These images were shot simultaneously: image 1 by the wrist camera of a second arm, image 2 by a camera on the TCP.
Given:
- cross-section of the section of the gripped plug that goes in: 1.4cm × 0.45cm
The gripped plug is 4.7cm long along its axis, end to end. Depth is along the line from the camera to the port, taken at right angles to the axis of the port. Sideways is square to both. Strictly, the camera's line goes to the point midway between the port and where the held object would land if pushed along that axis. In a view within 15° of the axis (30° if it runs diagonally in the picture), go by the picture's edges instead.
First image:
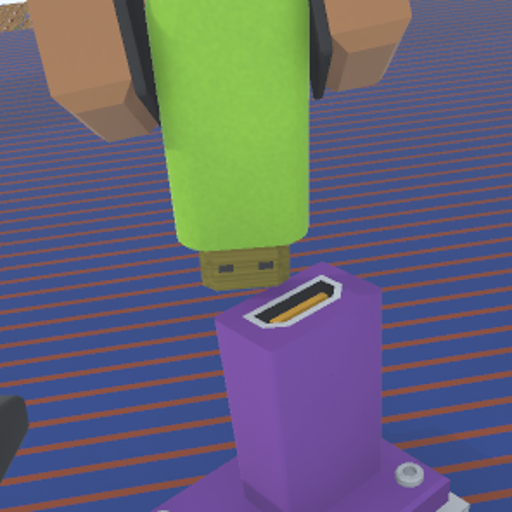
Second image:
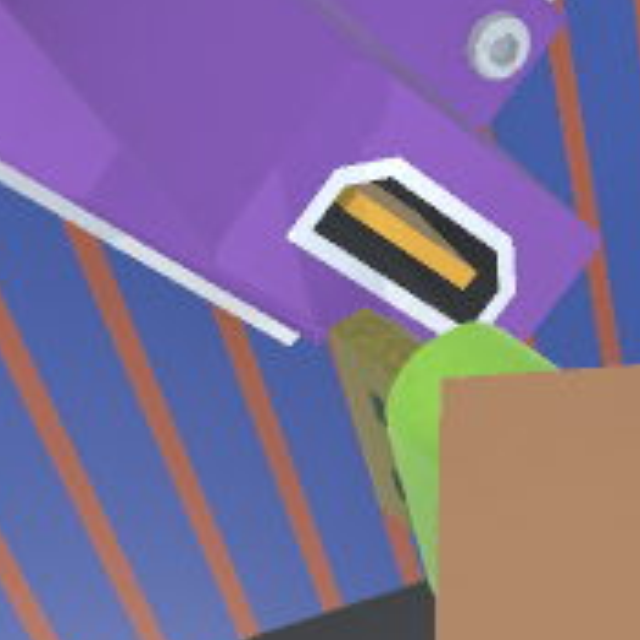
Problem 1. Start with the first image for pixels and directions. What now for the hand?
Swing the gripped plug's rear end 3.3 deg left and 6.9 deg away from the camera, pivoting on its tip. Twist it 35.2 deg counterclockwise, as seen from its rear end. Move the gripped plug 7.9 mm right and 5.0 mm toward the camera. Then push it straight in.

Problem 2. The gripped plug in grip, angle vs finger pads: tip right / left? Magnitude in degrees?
Left, 8.7 deg
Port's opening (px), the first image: (298, 303)
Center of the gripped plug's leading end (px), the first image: (246, 281)
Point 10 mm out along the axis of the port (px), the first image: (294, 245)
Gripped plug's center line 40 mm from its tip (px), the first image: (228, 11)
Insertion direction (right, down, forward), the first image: [0.07, 0.76, 0.64]
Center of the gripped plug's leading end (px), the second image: (381, 400)
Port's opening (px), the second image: (419, 248)
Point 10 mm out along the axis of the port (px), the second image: (501, 331)
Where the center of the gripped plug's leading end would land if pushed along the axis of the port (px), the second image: (366, 383)
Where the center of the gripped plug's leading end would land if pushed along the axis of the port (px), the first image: (247, 292)
